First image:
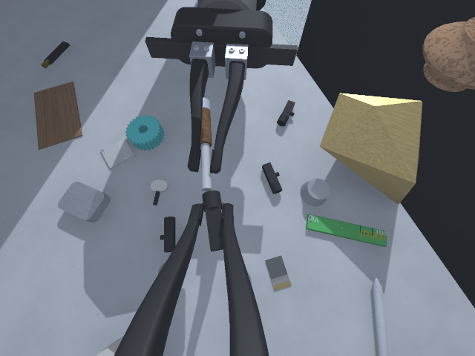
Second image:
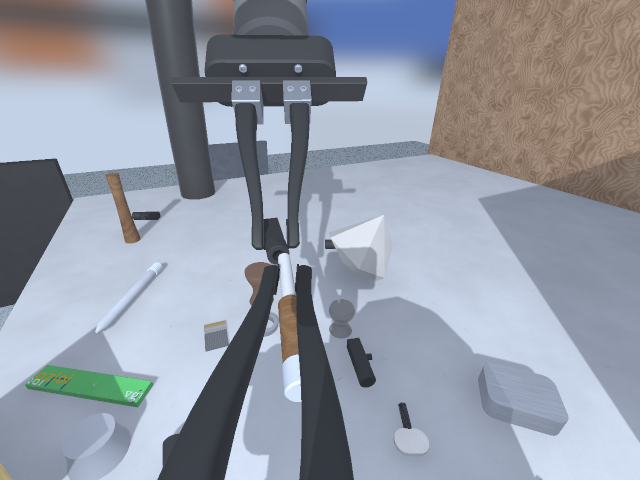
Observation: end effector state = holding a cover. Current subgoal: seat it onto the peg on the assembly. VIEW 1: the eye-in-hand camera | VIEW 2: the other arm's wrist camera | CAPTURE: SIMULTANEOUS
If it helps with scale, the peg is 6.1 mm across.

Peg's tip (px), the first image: [206, 189]
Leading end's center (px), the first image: [211, 193]
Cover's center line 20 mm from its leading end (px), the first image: [215, 225]
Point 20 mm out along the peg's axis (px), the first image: [208, 221]
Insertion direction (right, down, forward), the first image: [-0.09, -0.92, 0.39]
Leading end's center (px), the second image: [278, 255]
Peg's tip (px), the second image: [284, 258]
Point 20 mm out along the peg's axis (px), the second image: [281, 238]
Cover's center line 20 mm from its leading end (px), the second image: [273, 236]
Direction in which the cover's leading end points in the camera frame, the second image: [0.25, 0.49, -0.83]
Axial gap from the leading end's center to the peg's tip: 2.8 mm
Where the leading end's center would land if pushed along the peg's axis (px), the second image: [278, 258]
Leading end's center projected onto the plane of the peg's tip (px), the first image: [210, 189]
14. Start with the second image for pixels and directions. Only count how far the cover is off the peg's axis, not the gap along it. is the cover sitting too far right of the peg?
no
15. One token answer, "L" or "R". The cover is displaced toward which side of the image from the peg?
L
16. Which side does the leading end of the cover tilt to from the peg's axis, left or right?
Right
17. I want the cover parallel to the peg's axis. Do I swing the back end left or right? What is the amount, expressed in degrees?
Right, 5°
